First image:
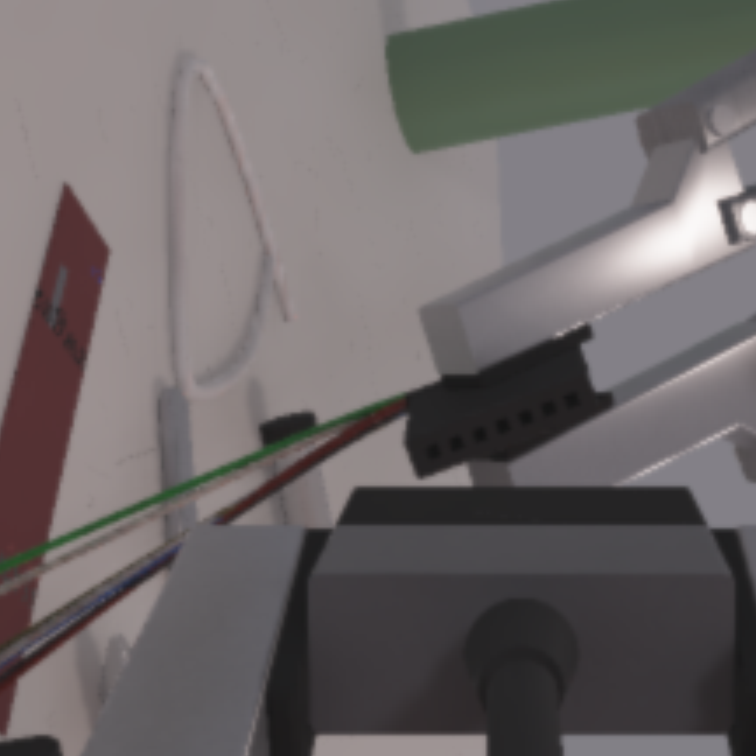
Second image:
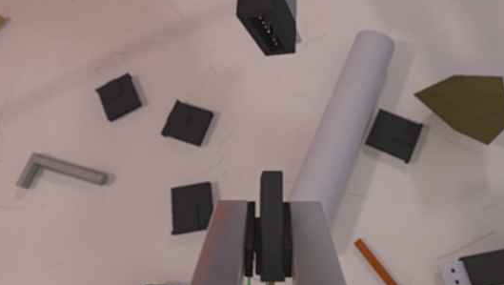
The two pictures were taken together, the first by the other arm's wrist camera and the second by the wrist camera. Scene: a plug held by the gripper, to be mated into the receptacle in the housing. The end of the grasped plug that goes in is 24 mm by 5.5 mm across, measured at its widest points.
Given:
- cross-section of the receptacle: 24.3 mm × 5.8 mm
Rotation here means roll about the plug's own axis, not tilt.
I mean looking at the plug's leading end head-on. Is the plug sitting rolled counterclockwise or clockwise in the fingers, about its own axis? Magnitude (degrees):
counterclockwise, 2.8°
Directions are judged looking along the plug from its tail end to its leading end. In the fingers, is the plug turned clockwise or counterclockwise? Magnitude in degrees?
clockwise, 2.8°
